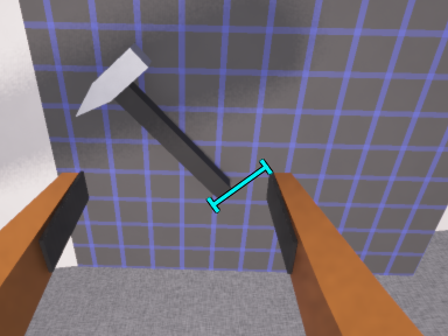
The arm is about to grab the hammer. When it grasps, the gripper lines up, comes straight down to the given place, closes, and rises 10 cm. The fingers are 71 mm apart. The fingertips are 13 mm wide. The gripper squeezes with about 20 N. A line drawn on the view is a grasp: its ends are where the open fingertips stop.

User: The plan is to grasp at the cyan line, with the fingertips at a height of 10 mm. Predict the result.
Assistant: A finger catches its edge, and pushes it aside.
